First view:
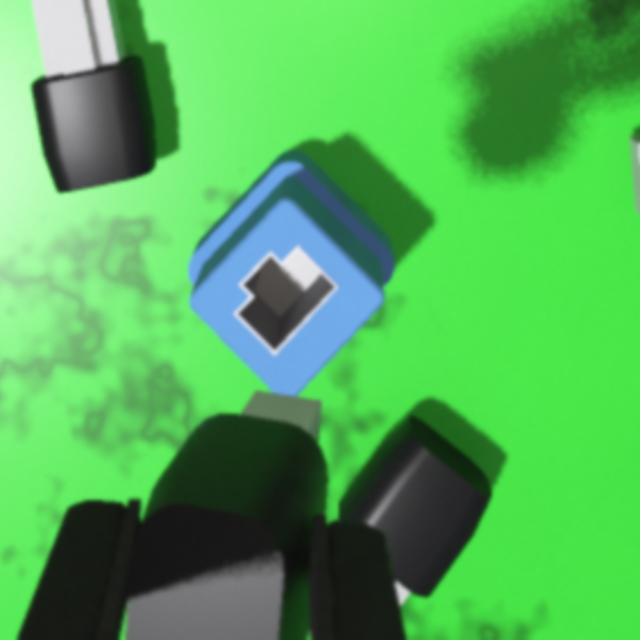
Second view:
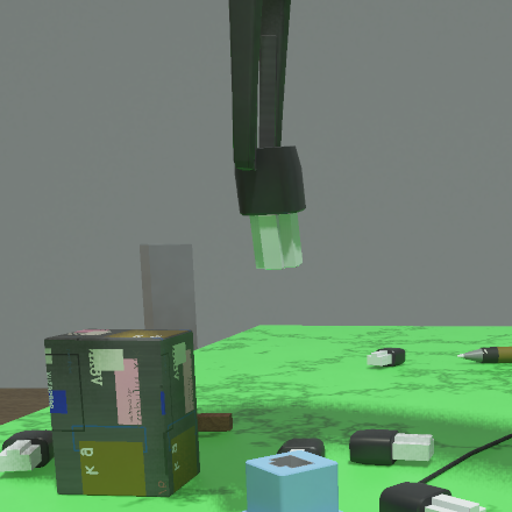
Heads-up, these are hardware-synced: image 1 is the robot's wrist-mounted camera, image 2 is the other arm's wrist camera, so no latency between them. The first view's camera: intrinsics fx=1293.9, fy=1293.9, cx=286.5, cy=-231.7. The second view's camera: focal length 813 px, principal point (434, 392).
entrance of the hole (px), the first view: (286, 300)
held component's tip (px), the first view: (283, 457)
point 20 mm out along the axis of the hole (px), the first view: (279, 349)
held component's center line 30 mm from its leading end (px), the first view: (209, 606)
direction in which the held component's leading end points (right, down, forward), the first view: [0.18, 0.15, 0.97]
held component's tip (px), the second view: (279, 266)
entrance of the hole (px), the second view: (291, 461)
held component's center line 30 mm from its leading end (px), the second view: (266, 156)
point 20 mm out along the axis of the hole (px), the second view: (289, 394)
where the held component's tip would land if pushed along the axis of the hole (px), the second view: (286, 459)
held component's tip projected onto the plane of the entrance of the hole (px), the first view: (302, 285)
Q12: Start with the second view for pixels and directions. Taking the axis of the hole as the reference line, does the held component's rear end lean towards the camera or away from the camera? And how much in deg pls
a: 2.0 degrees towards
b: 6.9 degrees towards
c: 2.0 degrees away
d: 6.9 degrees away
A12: b
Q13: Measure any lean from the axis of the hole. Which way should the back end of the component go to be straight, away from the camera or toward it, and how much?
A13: Away from the camera, 6.9 degrees.
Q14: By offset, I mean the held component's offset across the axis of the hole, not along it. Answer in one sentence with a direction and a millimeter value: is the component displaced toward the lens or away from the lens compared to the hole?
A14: It is displaced 3 mm away from the lens.
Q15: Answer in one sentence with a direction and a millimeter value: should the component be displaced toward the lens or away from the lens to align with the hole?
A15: It should be displaced 3 mm toward the lens.
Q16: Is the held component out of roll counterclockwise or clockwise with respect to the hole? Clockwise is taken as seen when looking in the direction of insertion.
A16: counterclockwise
